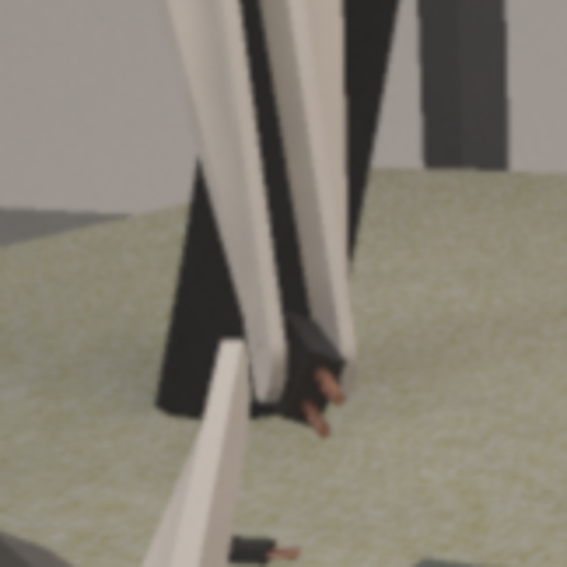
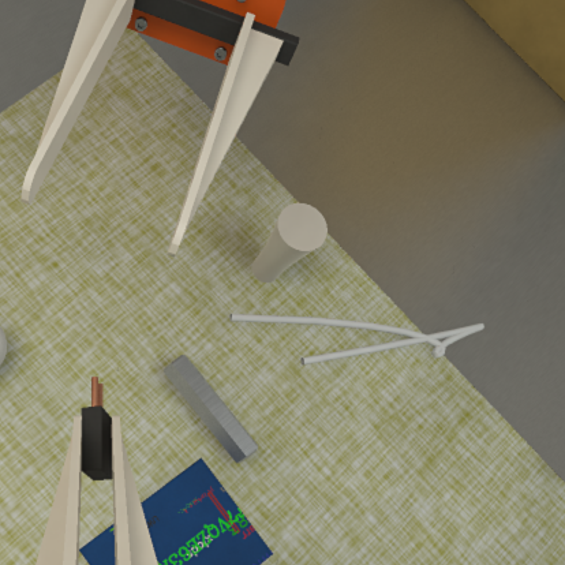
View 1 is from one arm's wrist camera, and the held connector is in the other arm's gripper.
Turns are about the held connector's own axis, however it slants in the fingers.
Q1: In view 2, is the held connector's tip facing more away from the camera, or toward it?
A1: Away

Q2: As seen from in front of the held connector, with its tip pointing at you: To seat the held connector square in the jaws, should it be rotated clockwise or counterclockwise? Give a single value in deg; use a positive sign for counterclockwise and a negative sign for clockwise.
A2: 17.3

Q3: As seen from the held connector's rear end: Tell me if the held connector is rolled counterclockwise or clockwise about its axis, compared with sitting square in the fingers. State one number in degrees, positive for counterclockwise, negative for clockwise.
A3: 17.3

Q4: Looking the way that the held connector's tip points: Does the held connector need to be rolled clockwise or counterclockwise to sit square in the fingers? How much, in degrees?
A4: Clockwise, 17.3 degrees

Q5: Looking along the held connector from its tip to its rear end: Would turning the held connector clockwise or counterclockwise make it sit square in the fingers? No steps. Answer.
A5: Counterclockwise
